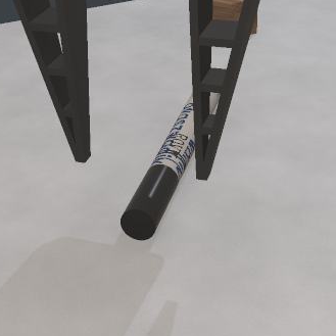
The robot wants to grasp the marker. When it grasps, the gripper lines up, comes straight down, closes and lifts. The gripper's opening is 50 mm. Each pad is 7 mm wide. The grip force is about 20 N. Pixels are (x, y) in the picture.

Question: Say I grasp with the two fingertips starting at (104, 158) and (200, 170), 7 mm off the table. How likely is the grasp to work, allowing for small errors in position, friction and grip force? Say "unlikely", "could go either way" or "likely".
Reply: likely
